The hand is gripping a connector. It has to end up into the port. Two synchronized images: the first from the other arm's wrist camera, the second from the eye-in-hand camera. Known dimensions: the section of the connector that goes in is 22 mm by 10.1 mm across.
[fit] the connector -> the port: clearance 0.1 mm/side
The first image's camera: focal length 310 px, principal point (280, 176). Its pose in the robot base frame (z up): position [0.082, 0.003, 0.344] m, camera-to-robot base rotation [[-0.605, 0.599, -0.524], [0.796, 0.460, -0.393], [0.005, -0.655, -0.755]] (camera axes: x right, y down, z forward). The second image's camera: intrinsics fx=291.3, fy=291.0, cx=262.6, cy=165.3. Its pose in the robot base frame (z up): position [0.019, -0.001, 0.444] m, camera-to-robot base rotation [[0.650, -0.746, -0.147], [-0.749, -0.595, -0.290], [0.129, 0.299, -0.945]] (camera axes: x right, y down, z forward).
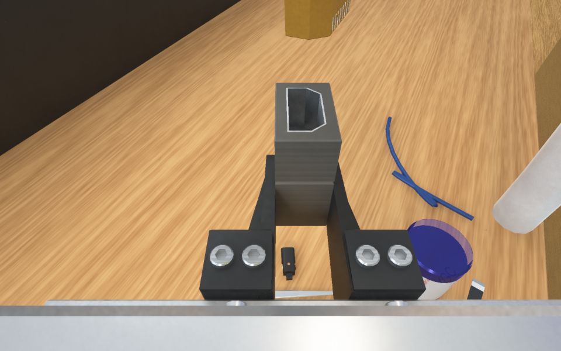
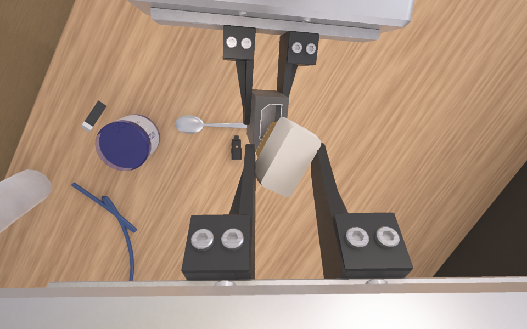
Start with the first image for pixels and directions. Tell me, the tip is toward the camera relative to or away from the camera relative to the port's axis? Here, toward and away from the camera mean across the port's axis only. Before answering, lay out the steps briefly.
The first image: tip at (321, 21), port at (305, 108)
The second image: tip at (271, 141), port at (270, 124)
Let g be the gap along the axis, d the offset away from the first image's camera, and s the offset to the right in the first image
s ≈ 2.5 mm
In the first image it looks 21.8 mm out along the axis: 0.83 g + 0.56 d - 0.01 s = 21.8
In the second image it looks -4.2 mm across the axis (right is positive): -0.73 d - 0.68 s = -4.2
Solving: g = 24.0 mm, d = 3.4 mm
Final answer: Away

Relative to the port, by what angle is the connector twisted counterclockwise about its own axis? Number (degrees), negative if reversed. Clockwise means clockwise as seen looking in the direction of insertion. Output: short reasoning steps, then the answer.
Across its tip, its midline runs from (302, 18) to (340, 23)
Matched to the port, that would run from (301, 21) to (341, 20)
So it's rolled about 25° clockwise
Final answer: -25

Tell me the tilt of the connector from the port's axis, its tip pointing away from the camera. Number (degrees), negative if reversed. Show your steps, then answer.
If it were straight, the connector would be seen about 70° from end-on
It's seen about 68° from end-on
Its tail end leans 70 - 68 = 2° toward the camera, so its tip points away from the camera
Final answer: 2

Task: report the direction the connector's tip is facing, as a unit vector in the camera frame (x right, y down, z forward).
[0.05, 0.66, 0.75]

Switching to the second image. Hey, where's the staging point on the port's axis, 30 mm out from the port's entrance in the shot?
(280, 138)

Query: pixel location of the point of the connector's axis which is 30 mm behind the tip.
(288, 160)

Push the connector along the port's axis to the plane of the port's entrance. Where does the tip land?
(264, 130)

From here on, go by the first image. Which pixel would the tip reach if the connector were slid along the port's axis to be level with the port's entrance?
(313, 102)

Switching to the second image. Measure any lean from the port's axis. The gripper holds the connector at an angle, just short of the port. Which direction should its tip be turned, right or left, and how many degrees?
Right, 3 degrees

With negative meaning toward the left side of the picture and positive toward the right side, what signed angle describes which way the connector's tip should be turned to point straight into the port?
+3°
